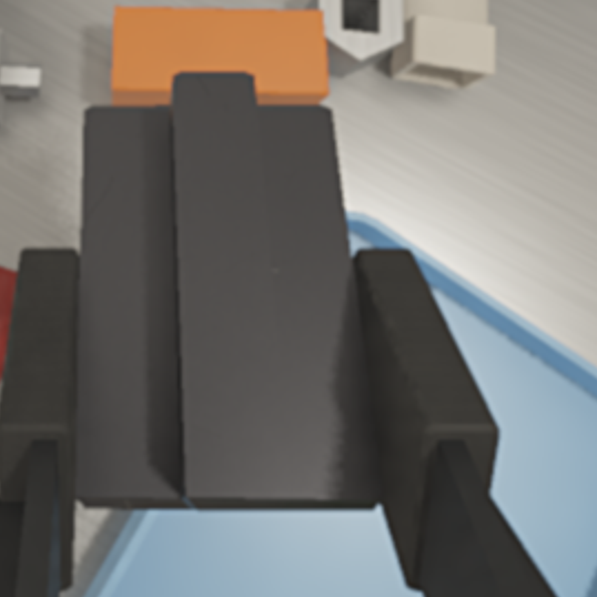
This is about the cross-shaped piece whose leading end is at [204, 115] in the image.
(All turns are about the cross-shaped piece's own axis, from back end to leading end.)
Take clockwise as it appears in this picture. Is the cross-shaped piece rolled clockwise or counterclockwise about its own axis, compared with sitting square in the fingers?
counterclockwise
